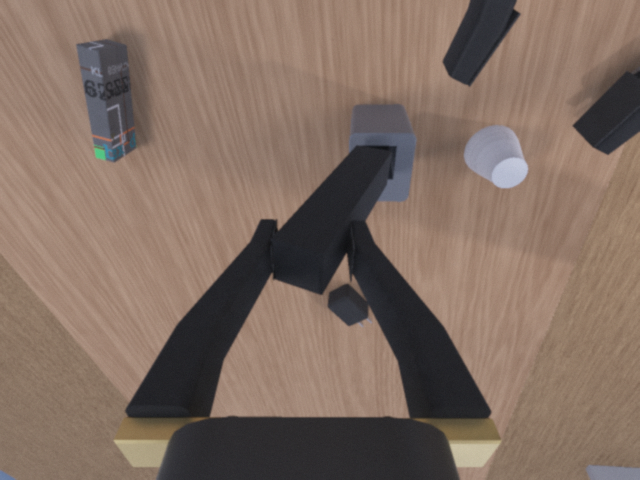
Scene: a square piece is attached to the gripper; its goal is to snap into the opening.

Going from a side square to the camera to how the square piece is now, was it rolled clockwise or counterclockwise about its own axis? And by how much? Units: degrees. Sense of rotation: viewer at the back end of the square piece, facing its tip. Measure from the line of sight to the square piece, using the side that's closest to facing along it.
27° counterclockwise
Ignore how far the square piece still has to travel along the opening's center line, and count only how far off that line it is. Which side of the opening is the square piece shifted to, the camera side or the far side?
The camera side, 3.5 mm.
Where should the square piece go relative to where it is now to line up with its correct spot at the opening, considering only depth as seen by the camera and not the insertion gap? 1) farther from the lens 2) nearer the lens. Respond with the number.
1
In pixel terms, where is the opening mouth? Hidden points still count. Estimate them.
[376, 163]
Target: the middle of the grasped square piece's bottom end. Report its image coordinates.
[372, 164]
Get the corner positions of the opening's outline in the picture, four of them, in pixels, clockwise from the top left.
[359, 145], [396, 145], [393, 179], [358, 179]
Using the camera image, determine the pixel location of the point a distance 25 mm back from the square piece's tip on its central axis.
[360, 180]
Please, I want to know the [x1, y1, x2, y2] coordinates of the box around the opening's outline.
[358, 145, 396, 179]
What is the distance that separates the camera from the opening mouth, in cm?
23.5 cm
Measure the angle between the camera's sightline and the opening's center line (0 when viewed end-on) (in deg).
23
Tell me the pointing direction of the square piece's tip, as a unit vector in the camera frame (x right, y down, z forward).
[0.40, -0.56, 0.73]
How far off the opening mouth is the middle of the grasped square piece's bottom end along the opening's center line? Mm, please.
9.7 mm
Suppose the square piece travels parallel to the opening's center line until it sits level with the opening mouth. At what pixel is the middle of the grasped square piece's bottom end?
[372, 158]
